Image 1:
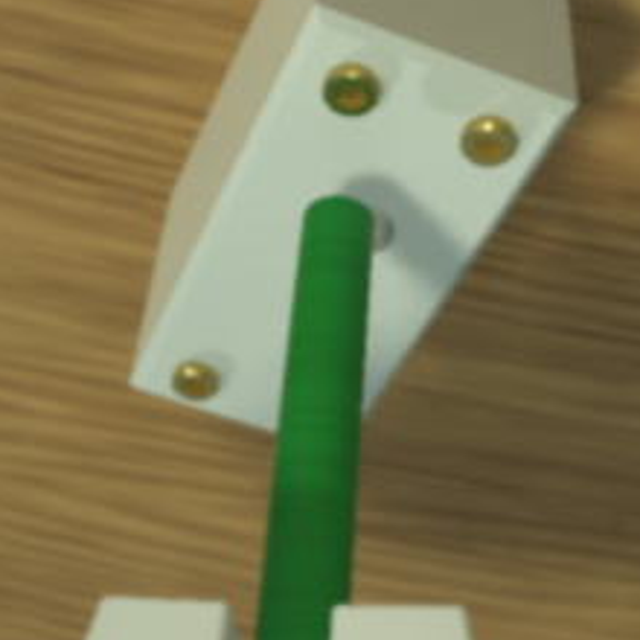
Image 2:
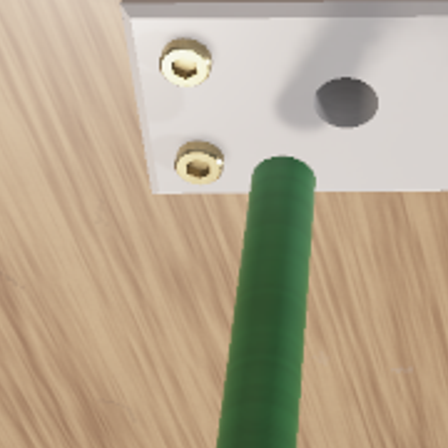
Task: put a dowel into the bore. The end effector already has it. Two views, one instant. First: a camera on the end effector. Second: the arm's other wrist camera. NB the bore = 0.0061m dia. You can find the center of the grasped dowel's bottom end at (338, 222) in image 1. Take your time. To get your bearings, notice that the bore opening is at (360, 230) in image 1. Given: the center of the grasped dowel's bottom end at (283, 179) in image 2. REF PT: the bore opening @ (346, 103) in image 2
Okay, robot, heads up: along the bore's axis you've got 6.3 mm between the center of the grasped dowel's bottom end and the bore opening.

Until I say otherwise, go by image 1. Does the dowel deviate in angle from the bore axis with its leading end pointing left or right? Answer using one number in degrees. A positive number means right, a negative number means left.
0
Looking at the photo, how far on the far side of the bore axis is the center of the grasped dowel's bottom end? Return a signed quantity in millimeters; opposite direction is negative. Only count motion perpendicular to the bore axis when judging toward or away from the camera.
-6.6
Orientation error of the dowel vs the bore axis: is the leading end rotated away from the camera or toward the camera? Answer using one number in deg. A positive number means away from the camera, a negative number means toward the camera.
0
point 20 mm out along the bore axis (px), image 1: (346, 407)
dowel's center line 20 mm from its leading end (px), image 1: (320, 413)
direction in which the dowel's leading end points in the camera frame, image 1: [-0.01, -0.59, 0.80]
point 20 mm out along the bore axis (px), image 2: (338, 258)
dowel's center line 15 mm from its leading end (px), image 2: (271, 304)
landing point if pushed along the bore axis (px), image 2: (288, 135)
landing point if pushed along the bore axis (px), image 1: (343, 171)
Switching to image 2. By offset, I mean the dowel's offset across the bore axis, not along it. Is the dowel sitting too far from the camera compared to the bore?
Yes
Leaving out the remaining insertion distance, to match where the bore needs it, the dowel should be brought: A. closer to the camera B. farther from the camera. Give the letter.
A
